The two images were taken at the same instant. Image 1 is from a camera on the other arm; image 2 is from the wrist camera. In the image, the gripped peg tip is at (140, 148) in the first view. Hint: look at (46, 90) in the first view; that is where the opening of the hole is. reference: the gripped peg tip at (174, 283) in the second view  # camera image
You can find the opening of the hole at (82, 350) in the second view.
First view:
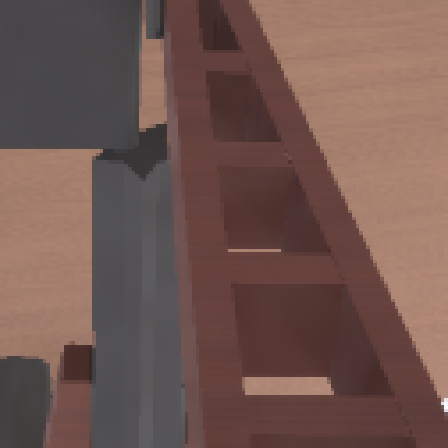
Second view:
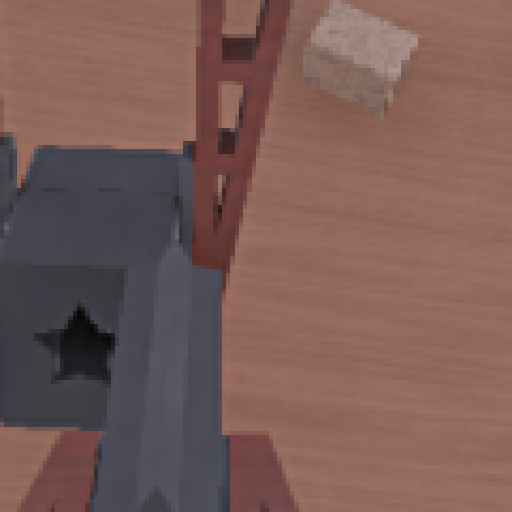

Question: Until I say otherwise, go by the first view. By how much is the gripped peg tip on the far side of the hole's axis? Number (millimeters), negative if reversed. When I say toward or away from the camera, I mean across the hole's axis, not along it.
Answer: -10.2
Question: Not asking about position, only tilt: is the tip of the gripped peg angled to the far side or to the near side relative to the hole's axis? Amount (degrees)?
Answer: Far side, 0.4 deg
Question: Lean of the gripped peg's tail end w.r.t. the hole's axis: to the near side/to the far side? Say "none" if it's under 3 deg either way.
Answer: none
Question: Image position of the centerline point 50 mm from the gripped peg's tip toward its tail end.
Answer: (136, 440)
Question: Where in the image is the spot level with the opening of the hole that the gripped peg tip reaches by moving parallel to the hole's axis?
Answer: (140, 142)
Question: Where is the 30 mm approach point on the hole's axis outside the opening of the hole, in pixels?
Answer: (47, 269)
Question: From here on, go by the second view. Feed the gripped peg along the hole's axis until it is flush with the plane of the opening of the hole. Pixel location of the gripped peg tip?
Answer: (174, 280)
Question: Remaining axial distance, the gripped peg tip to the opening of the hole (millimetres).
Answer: 0.9 mm
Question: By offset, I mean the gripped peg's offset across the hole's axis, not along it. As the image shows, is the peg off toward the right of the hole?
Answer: Yes
